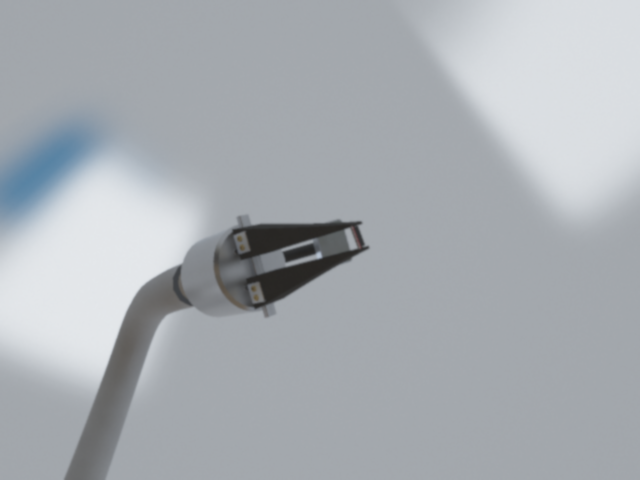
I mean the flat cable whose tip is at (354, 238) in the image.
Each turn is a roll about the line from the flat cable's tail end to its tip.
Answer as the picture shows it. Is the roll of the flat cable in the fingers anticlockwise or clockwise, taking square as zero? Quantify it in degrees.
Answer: 4.6 degrees anticlockwise
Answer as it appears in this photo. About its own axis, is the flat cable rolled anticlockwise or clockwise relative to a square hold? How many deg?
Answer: 4.6 degrees anticlockwise
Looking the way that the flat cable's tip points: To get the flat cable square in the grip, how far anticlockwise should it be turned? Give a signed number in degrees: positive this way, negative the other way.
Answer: +4.6
